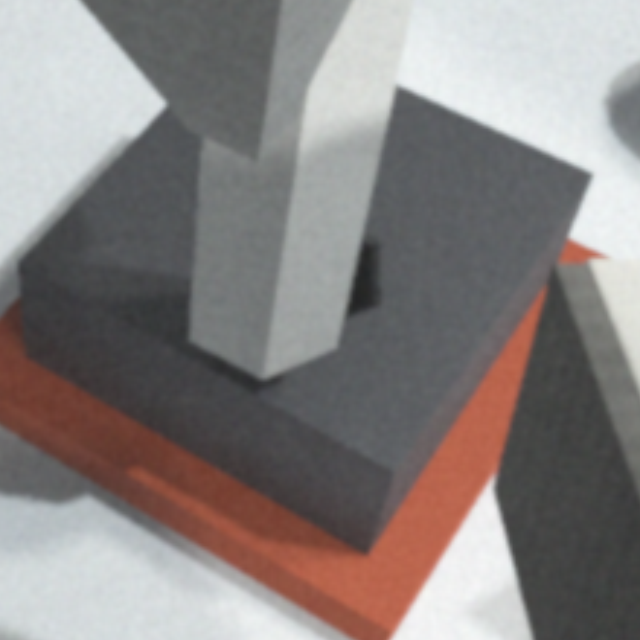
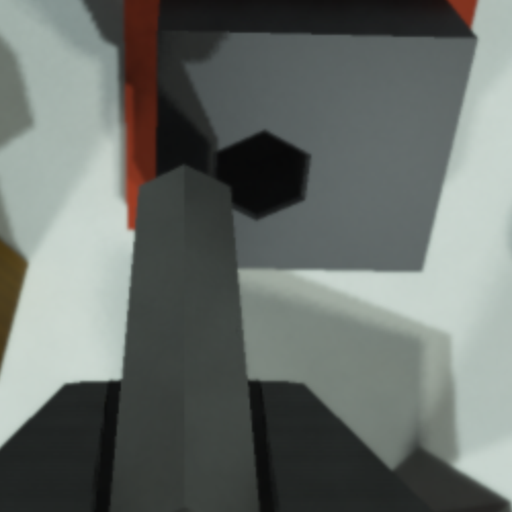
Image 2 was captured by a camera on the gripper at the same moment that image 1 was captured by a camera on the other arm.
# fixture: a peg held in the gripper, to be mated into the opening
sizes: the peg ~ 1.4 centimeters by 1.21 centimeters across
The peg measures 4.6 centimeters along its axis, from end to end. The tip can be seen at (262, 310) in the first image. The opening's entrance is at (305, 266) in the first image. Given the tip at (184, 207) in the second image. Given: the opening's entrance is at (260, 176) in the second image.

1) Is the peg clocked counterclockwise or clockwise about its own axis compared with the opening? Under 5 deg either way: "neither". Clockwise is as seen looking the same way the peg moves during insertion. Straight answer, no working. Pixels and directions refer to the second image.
neither

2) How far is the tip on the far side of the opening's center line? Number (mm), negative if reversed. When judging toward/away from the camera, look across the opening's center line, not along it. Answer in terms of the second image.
0

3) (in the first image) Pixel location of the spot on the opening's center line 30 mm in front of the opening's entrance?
(351, 10)

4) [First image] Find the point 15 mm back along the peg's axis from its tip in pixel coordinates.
(280, 190)

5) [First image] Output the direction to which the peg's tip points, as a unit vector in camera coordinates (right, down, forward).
[0.00, 0.58, 0.81]

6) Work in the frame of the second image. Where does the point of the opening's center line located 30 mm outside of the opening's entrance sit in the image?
(285, 341)

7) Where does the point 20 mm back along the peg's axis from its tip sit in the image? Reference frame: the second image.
(184, 318)

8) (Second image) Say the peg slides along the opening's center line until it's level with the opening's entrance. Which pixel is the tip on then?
(184, 182)

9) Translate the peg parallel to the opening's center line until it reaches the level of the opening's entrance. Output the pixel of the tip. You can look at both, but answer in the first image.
(257, 350)

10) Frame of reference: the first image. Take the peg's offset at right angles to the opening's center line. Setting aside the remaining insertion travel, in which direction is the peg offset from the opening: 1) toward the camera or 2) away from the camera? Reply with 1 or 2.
1
